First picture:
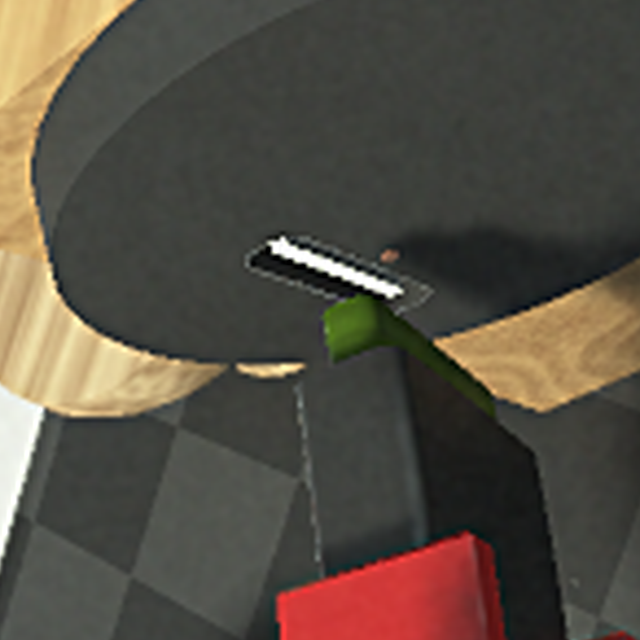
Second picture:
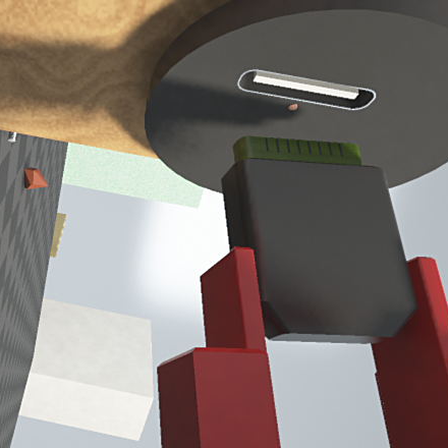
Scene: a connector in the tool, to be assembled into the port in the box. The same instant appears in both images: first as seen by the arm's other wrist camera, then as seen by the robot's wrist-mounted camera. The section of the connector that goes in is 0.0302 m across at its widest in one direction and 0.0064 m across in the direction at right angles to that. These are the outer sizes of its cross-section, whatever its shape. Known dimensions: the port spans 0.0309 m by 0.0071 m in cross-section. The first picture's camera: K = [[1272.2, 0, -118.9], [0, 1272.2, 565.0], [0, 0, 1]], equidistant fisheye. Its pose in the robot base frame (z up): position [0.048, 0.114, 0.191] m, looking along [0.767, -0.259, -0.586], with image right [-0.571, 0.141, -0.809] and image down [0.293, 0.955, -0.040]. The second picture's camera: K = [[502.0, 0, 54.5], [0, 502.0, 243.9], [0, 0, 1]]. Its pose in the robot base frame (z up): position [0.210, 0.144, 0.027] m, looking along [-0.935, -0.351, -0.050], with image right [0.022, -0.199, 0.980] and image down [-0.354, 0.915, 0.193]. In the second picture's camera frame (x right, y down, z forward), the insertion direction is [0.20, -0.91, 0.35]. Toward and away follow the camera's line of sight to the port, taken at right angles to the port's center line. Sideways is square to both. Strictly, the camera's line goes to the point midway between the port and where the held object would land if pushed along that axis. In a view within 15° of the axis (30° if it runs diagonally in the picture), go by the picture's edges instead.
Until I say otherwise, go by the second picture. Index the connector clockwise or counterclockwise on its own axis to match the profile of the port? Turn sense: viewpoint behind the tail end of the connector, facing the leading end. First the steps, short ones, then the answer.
Across its leading end, its midline runs from (234,142) to (353,150)
Matched to the port, that would run from (232,144) to (356,148)
So it's rolled about 5° clockwise
So: counterclockwise
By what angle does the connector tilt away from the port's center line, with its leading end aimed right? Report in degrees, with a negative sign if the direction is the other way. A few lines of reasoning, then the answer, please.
Leading end at (294,146)
30 mm back along its center line: (316,264)
If it were straight, that would be at (290,261)
The difference has a component of 25.9 px right
At about 5.07 px/mm, that's 25.9 / 5.07 = 5.1 mm
Its tail end leans asin(5.1 / 30) = 10° that way, so its leading end points left
So: -10
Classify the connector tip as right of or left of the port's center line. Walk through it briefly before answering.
Leading end at (294,146), port at (305,90)
Gap along the axis ≈ 12.2 mm
Pushed straight in, it lands at (296,105)
Its miss has a component of 8.3 px left
Scale that way ≈ 4.57 px/mm
Offset = 8.3 / 4.57 = 1.8 mm
So: left
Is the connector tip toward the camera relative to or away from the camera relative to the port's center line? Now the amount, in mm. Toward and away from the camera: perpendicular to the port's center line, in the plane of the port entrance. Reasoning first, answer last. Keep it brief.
The second picture: leading end at (294,146), port at (305,90)
The first picture: leading end at (413,356), port at (344,278)
Let g be the gap along the axis, d the offset away from the second picture's camera, and s the offset to the right in the second picture
s ≈ -1.8 mm
In the second picture it looks 12.9 mm out along the axis: 0.78 g + 0.63 d + 0.01 s = 12.9
In the first picture it looks 9.9 mm out along the axis: 0.92 g - 0.31 d - 0.24 s = 9.9
Solving: g = 12.1 mm, d = 5.5 mm
So: away, 5.5 mm
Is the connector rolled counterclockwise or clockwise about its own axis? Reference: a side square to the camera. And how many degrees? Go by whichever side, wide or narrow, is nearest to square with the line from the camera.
clockwise, 35°
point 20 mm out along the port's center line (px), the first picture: (392,444)
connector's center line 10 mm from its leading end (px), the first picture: (429,440)
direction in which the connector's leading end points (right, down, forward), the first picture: [0.01, -0.93, 0.36]
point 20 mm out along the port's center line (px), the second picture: (303,161)
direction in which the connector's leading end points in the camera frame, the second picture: [0.01, -0.93, 0.36]
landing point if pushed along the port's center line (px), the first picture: (381,255)
